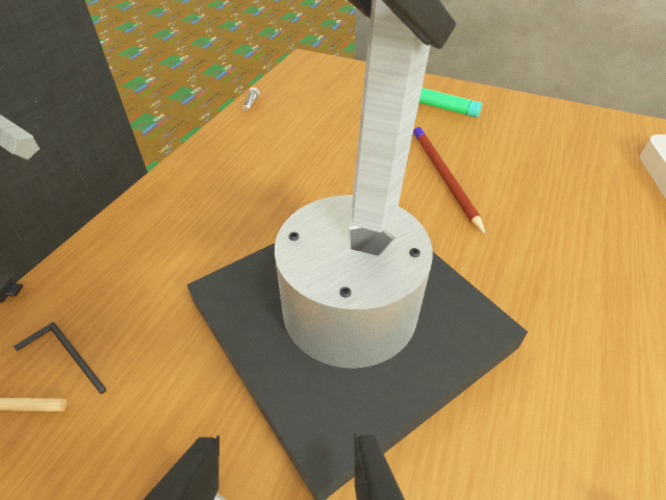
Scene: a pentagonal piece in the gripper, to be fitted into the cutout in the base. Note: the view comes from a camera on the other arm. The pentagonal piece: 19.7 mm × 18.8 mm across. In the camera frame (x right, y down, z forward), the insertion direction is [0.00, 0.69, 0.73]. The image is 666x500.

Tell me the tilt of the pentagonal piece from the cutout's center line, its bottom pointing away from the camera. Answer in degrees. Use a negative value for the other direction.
1

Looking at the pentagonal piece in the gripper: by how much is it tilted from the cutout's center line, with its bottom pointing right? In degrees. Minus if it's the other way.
-2

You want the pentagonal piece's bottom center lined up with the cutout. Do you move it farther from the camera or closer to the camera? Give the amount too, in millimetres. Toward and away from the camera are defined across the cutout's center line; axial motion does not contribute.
0.1 mm closer

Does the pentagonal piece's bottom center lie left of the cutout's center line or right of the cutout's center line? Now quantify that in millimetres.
0.0 mm

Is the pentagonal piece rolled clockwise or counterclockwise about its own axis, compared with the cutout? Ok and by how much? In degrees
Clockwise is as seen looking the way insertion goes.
0°

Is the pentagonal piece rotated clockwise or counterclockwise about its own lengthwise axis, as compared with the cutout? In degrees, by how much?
0°

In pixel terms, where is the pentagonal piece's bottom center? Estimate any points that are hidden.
(371, 217)

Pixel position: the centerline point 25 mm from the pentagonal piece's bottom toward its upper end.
(378, 171)

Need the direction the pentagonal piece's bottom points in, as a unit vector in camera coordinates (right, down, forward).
[-0.04, 0.67, 0.74]

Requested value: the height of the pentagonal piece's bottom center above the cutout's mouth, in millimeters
12.3

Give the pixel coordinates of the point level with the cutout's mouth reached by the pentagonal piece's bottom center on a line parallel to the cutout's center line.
(369, 237)

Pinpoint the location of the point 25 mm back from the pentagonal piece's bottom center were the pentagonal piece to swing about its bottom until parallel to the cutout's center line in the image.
(375, 170)
